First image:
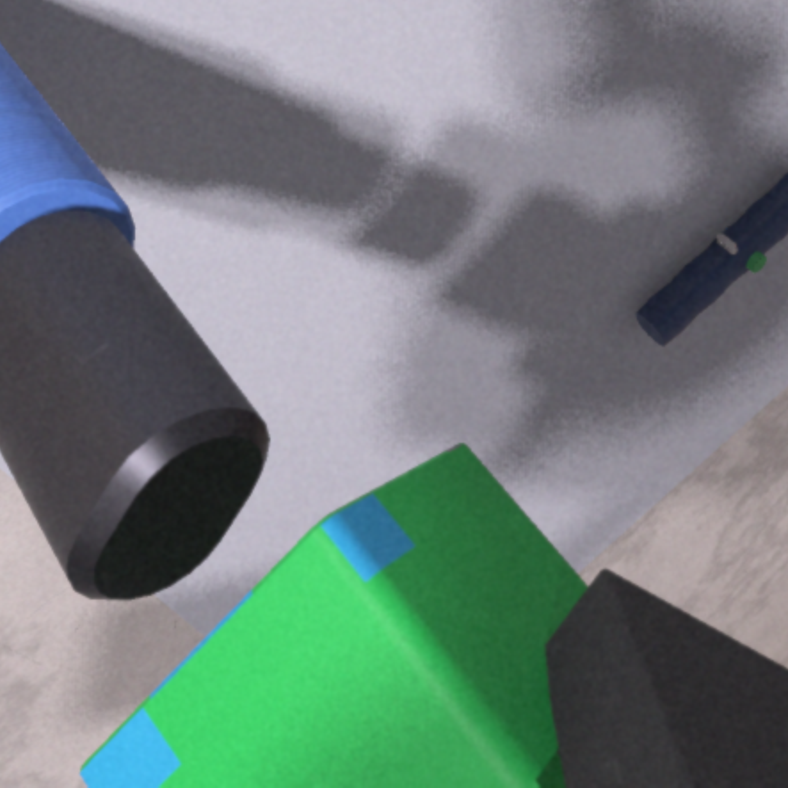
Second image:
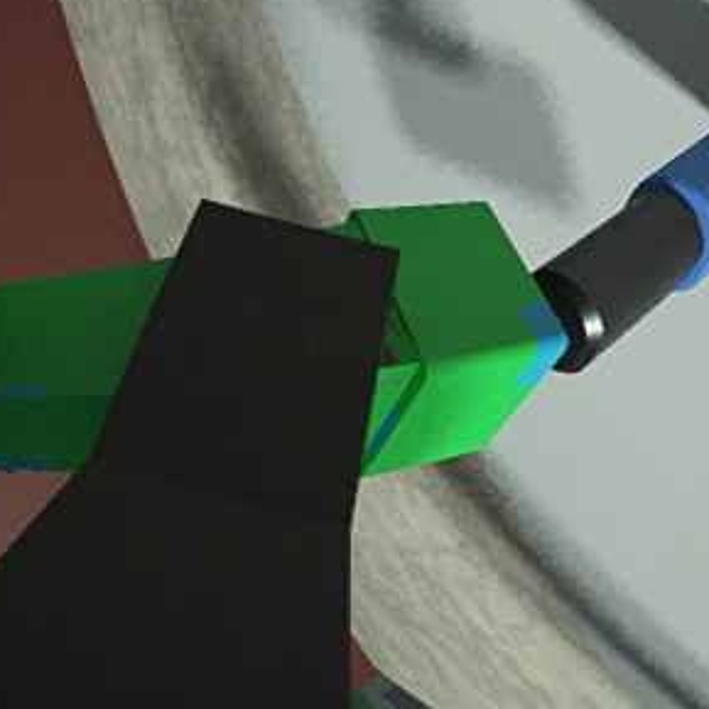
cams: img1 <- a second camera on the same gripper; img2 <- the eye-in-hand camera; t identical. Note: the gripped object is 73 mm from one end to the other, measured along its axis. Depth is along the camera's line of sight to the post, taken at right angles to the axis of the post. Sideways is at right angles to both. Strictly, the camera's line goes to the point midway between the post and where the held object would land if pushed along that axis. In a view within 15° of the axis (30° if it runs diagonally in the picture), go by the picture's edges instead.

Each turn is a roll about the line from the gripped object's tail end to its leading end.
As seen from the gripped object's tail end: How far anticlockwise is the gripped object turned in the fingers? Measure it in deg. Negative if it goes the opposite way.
1.5

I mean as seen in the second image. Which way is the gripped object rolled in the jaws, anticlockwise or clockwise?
anticlockwise
